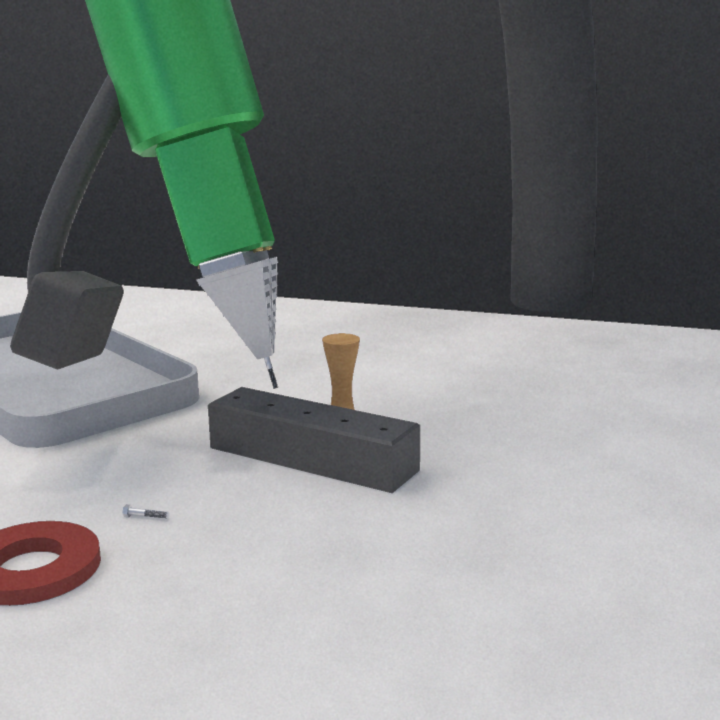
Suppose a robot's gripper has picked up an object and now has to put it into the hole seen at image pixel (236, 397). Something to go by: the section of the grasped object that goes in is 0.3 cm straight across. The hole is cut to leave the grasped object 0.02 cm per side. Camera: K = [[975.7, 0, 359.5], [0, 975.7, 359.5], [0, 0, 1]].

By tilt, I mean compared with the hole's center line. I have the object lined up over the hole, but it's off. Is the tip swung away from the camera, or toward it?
Toward the camera.

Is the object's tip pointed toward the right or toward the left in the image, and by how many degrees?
Toward the right, 14°

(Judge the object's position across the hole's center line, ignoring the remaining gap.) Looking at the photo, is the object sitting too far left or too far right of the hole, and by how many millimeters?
Too far right, 19.2 mm
